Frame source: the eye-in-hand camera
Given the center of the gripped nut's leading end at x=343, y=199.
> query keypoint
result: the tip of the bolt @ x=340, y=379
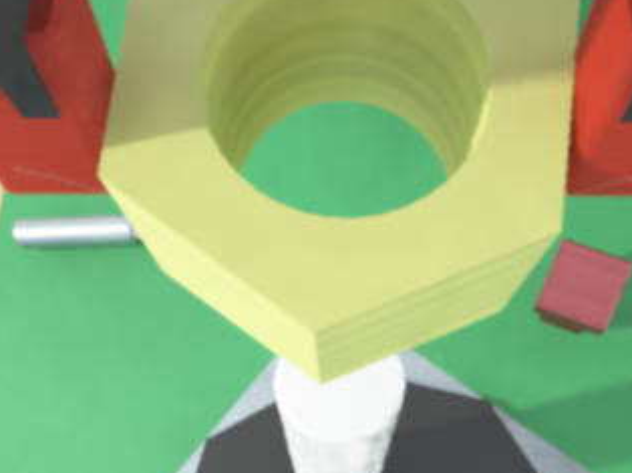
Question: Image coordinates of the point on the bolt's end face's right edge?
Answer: x=400, y=380
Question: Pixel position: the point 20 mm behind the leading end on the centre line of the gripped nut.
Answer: x=345, y=82
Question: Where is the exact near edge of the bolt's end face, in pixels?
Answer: x=339, y=437
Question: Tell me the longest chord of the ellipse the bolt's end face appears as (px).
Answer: 121 px
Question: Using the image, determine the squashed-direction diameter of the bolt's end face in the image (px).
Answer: 113 px
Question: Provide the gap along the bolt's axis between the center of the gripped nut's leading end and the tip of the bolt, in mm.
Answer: 43.9 mm
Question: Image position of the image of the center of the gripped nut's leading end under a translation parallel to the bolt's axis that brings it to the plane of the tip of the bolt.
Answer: x=341, y=351
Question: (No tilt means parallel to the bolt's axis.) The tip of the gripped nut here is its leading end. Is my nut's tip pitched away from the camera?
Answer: Yes.
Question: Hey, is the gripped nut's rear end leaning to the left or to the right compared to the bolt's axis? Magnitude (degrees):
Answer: 0 degrees
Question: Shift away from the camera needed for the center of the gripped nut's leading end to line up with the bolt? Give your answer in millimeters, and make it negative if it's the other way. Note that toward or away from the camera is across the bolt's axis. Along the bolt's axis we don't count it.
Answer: -5.3
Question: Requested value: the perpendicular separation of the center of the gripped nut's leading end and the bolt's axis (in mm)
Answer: 5.3 mm
